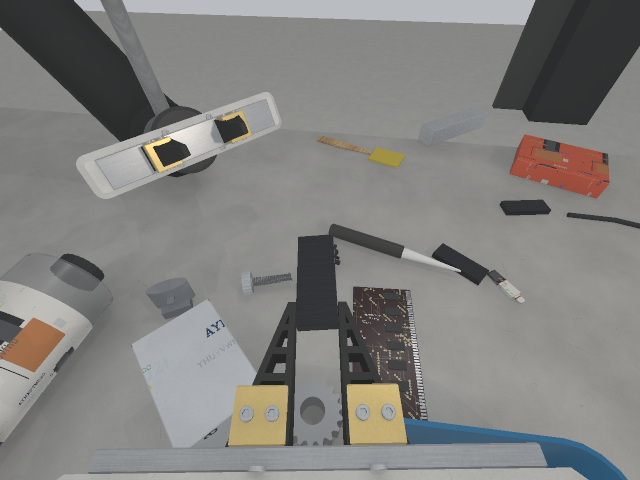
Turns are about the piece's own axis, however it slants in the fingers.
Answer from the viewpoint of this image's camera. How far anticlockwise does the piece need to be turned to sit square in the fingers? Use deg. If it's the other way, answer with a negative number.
-5
